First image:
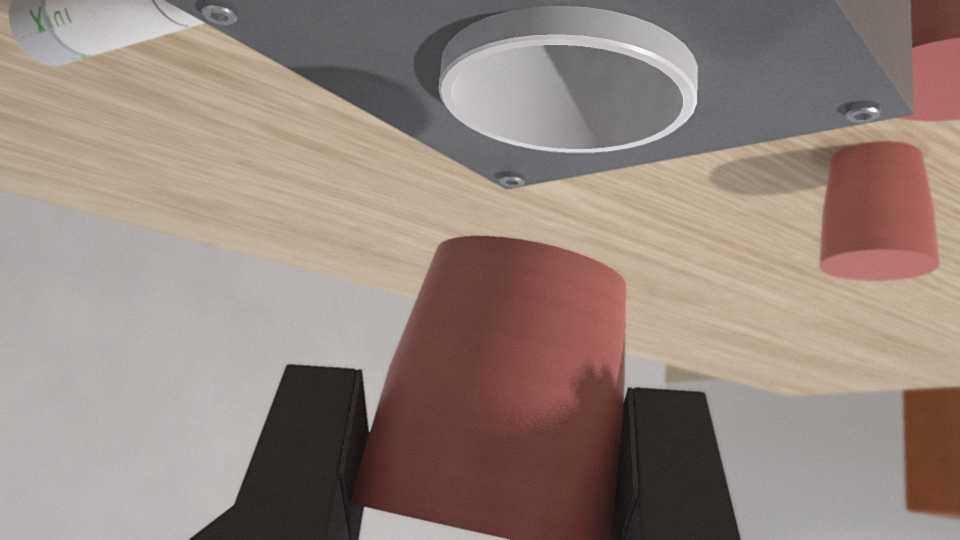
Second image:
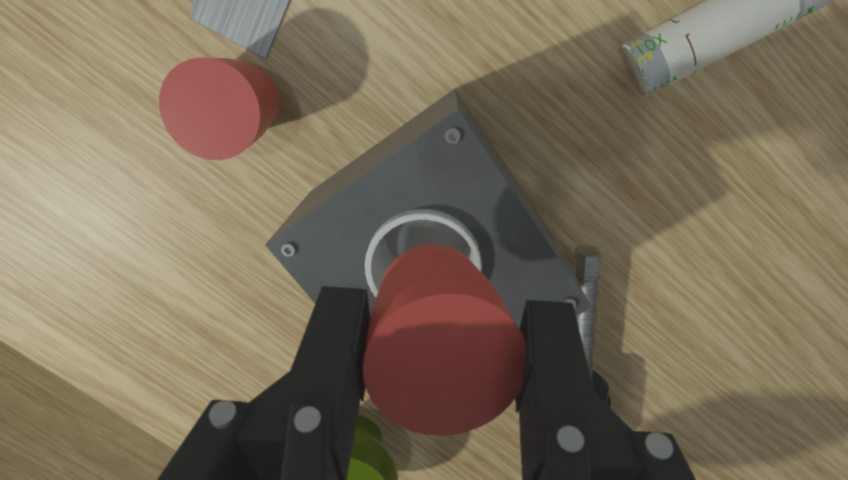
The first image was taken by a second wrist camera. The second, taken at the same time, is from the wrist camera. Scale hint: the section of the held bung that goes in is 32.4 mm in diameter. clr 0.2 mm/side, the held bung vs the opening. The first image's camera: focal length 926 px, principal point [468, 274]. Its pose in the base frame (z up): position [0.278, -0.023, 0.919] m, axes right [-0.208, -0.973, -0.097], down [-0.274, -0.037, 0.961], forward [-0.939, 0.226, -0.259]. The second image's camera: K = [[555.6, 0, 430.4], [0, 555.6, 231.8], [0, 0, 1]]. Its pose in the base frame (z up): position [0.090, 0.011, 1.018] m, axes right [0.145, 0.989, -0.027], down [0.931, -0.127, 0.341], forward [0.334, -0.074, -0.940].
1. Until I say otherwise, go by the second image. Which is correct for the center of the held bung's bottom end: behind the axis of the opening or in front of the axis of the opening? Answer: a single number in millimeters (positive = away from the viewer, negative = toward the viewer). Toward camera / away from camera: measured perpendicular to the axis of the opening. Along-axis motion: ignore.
-4

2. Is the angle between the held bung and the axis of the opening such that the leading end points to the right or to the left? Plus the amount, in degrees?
Left, 7°

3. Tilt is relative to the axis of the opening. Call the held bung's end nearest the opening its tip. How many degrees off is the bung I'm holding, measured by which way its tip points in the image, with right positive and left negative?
-7°

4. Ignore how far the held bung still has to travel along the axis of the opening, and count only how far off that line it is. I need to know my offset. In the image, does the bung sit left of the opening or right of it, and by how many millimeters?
Right of it, 3 mm

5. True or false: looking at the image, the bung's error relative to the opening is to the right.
True
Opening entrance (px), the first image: [565, 103]
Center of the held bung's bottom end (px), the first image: [530, 270]
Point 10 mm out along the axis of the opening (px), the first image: [560, 168]
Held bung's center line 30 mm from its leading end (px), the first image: [486, 483]
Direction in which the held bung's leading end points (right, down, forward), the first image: [0.21, -0.94, 0.25]
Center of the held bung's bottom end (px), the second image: [431, 290]
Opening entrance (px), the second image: [423, 269]
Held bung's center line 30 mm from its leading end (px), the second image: [443, 352]
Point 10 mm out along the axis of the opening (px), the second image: [421, 283]
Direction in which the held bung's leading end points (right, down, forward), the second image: [-0.09, -0.34, 0.93]
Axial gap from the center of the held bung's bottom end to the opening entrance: 24 mm
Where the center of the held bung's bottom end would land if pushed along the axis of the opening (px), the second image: [433, 256]
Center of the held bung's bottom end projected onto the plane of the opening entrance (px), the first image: [543, 114]
